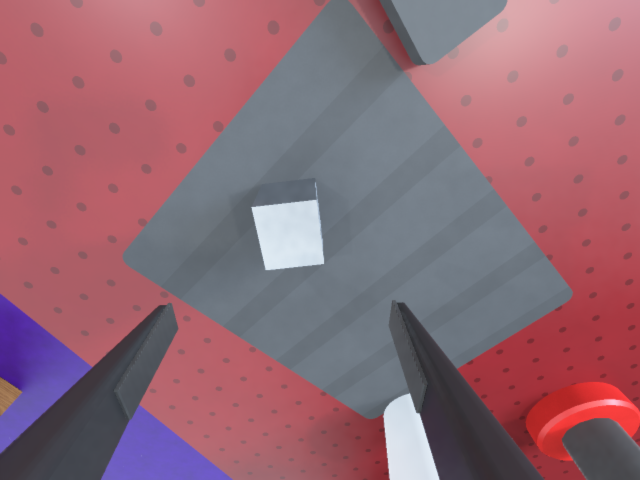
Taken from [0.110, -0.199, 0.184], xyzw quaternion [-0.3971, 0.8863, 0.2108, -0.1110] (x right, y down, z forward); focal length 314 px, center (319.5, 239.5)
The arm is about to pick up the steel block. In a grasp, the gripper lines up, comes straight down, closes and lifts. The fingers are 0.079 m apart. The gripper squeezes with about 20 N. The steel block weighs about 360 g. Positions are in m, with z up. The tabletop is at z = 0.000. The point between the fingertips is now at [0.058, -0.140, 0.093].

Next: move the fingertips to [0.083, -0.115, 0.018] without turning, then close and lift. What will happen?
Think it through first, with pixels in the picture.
Open fingertips: [162, 224] and [301, 223]
Their height above the table: 0.018 m
Way in: a finger hits the steel block at [301, 229].
Answer: A finger hits the steel block on the way in.
